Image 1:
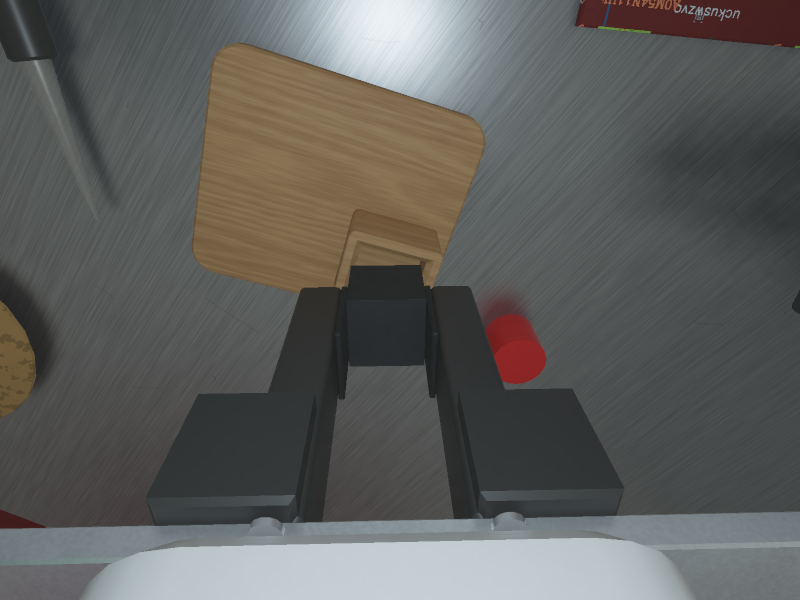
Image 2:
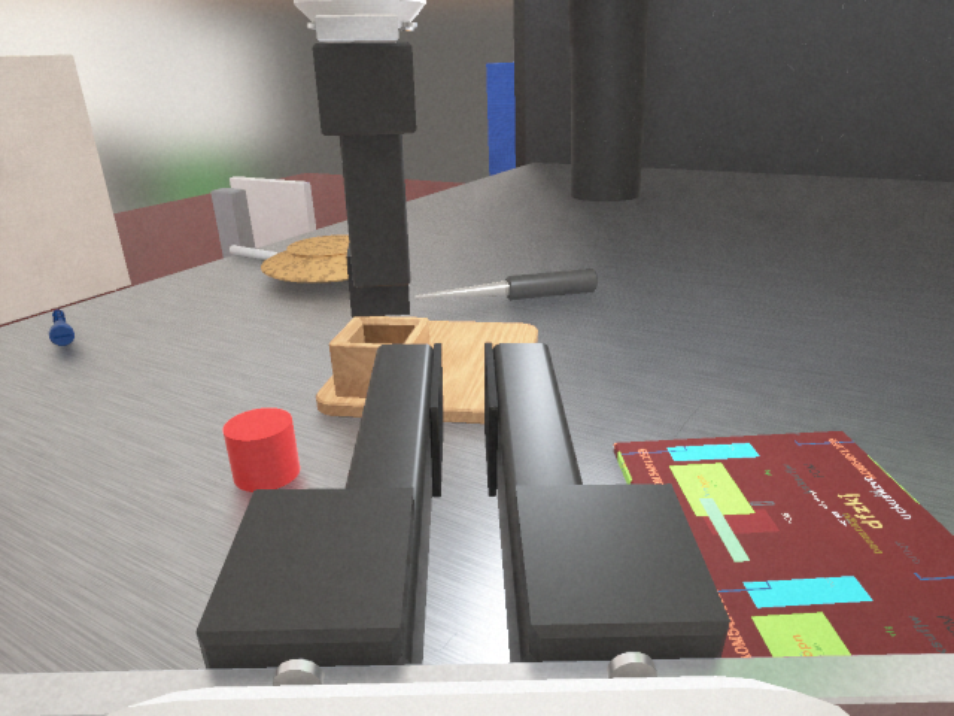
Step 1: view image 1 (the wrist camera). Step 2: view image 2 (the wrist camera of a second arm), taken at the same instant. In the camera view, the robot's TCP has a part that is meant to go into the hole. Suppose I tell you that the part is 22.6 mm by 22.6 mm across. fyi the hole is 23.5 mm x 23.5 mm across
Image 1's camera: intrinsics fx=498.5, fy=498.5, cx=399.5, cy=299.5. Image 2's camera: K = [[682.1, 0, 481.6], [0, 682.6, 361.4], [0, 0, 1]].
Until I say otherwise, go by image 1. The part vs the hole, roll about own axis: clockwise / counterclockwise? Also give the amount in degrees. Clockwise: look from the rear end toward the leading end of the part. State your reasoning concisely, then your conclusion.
Across its leading end, its midline runs from (352, 296) to (419, 295)
Matched to the hole, that would run from (353, 287) to (418, 304)
So it's rolled about 17° counterclockwise
=> 17° counterclockwise
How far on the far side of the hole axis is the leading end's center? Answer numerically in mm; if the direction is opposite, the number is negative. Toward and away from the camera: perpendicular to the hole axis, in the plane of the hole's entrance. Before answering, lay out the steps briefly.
Image 1: leading end at (386, 296), hole at (384, 285)
Image 2: leading end at (381, 306), hole at (380, 330)
Let g be the gap along the axis, d the offset away from image 1's camera, and s the offset to the right in image 1
s ≈ 0.4 mm
In image 1 it looks 3.7 mm out along the axis: 0.47 g + 0.88 d = 3.7
In image 2 it looks 9.6 mm out along the axis: 0.93 g + 0.02 d - 0.36 s = 9.6
Solving: g = 10.5 mm, d = -1.4 mm
=> -1.4
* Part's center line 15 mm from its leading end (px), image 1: (386, 318)
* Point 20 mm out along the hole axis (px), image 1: (384, 314)
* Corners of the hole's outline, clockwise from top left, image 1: (361, 246), (426, 264), (406, 320), (344, 304)
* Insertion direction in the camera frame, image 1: [-0.02, -0.49, 0.87]
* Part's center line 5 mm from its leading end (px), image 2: (380, 294)
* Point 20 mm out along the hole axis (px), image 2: (375, 283)
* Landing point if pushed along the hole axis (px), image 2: (383, 330)
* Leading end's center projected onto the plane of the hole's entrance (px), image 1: (386, 281)
